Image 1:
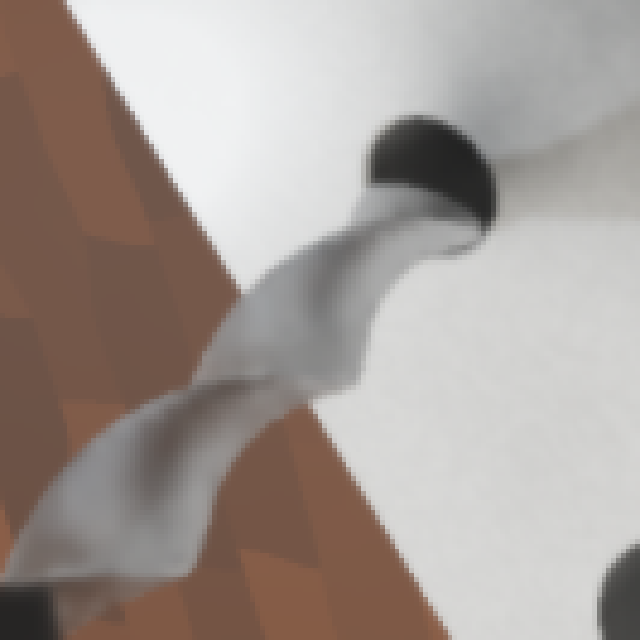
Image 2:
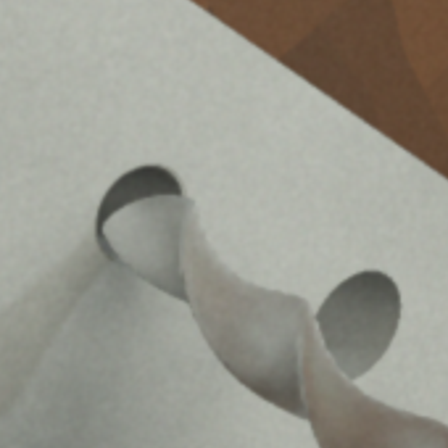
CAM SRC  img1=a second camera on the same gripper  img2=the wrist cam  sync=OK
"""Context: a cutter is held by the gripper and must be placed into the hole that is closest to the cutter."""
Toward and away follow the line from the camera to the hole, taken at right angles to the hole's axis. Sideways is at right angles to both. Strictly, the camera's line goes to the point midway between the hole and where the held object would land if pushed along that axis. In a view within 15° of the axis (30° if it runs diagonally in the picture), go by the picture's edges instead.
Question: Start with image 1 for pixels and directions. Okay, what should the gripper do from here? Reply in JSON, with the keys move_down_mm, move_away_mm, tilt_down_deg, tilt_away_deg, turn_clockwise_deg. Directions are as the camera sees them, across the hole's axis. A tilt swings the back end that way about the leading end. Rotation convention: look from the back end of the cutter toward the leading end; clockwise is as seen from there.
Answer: {"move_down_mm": -1.2, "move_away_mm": -0.1, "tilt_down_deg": -8, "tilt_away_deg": 7, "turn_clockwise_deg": 0}
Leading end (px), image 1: (419, 214)
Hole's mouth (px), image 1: (427, 187)
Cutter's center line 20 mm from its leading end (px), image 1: (269, 370)
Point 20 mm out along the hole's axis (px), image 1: (219, 309)
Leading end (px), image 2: (145, 217)
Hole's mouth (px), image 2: (142, 214)
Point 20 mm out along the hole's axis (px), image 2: (290, 304)
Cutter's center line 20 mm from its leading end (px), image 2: (254, 322)
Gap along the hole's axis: 1.8 mm
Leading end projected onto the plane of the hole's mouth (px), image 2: (133, 209)
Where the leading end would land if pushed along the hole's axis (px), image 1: (437, 204)
